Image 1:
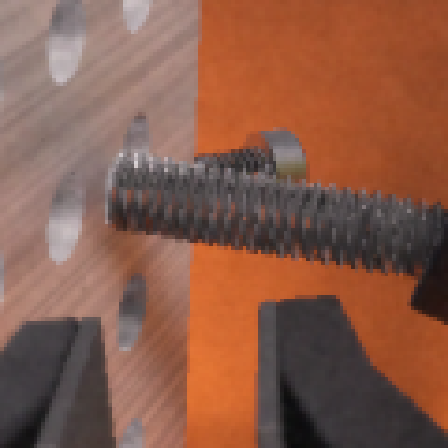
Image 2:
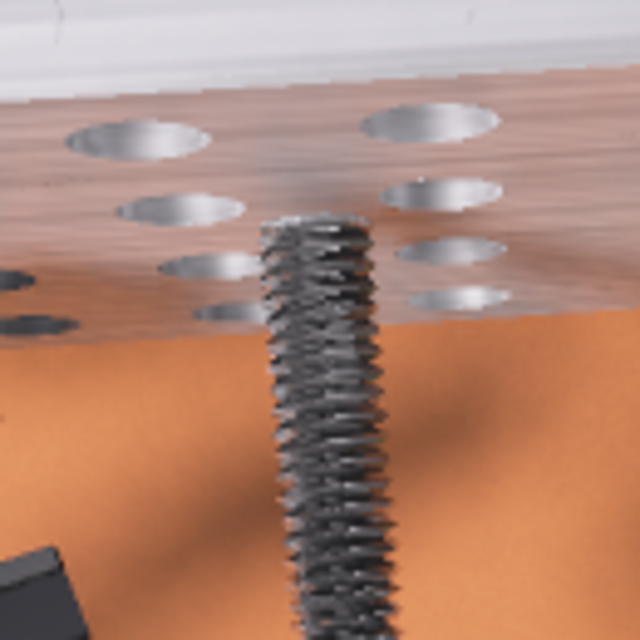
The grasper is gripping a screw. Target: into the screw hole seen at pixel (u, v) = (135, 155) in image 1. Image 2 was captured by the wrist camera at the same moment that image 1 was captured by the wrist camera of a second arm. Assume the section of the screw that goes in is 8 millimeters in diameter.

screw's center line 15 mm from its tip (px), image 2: [332, 445]
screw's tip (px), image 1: [117, 189]
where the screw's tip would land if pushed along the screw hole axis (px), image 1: [102, 187]
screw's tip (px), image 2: [314, 225]
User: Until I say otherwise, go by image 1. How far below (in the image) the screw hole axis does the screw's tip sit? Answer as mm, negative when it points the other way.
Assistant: 3.6
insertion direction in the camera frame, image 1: [-0.97, -0.17, 0.17]
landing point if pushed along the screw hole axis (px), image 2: [312, 203]
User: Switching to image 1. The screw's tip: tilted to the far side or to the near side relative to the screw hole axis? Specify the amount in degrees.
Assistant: near side, 1°
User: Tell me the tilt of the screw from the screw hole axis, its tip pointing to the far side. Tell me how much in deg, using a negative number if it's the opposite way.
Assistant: -1
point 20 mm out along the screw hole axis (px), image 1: [326, 187]
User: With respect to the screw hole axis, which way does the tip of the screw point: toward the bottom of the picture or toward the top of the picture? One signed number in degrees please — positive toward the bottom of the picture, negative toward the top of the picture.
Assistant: 0
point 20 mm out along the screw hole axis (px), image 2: [462, 487]
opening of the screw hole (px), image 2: [440, 194]
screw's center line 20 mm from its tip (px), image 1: [316, 223]
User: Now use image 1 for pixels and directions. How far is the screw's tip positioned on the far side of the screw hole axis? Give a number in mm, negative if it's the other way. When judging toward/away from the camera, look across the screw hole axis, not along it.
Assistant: -7.9
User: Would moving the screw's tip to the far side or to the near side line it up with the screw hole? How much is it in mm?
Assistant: far side, 7.9 mm
